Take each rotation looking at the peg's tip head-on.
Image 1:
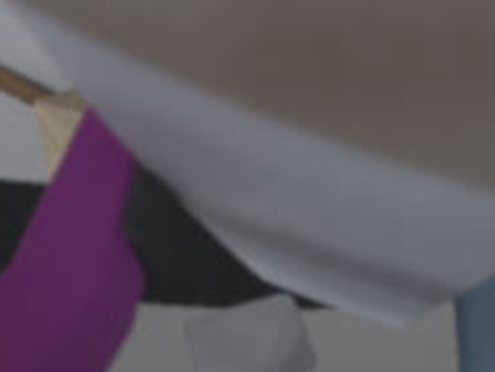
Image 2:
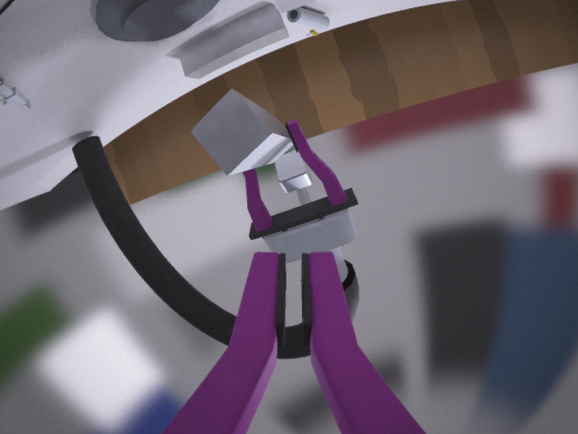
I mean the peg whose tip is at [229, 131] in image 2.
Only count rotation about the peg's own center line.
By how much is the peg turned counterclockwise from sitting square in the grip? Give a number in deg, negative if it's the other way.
+21

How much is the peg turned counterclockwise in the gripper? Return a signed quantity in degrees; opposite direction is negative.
+21
